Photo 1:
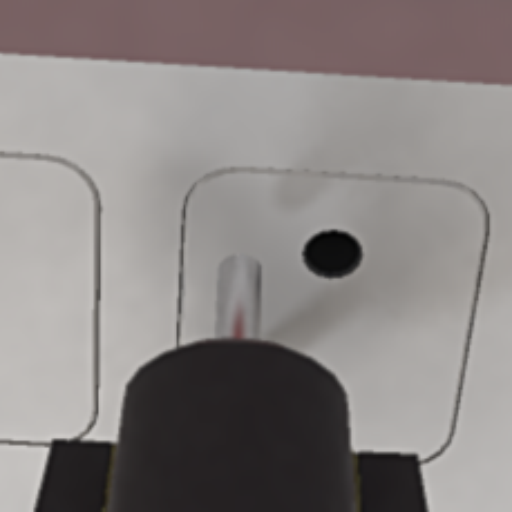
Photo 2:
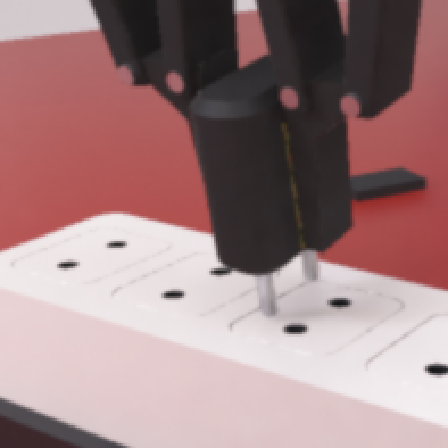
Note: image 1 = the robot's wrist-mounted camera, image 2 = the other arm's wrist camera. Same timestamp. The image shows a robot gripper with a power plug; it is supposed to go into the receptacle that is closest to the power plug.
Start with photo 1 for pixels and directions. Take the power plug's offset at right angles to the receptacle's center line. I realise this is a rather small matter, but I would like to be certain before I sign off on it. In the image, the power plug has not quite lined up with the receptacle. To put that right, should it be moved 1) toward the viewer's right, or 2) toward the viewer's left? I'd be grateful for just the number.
1

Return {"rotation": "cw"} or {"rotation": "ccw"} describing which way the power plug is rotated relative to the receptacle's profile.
{"rotation": "ccw"}

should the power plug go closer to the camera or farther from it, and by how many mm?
farther from the camera, 2 mm

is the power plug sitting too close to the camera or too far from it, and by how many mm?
too close to the camera, 2 mm

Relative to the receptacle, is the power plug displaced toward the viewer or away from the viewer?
Toward the viewer

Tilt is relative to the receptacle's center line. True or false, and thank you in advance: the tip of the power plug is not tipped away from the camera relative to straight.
True
